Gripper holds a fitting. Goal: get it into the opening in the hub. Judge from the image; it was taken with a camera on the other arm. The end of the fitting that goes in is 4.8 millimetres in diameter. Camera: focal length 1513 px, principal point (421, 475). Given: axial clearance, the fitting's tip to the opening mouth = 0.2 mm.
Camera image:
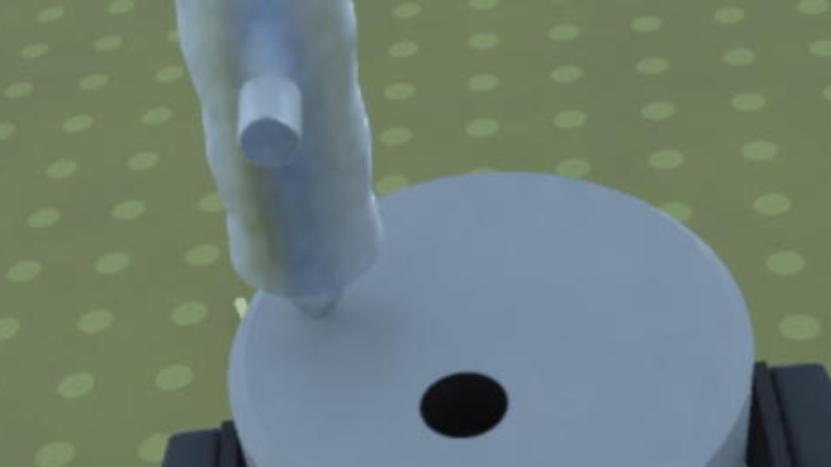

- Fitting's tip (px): (318, 306)
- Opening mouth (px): (463, 404)
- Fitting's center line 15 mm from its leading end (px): (284, 118)
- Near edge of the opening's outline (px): (471, 437)
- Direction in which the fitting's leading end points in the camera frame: [0.08, 0.63, 0.77]
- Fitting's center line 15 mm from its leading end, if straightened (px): (276, 120)
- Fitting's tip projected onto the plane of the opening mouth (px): (319, 308)

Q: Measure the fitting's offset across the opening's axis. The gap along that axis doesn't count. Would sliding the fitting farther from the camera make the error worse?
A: Yes

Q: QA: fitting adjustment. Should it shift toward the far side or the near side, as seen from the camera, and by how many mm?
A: Near side, 11 mm

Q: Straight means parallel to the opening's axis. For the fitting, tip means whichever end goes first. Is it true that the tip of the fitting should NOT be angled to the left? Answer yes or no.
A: yes
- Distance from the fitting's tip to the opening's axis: 13 mm
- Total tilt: 2°
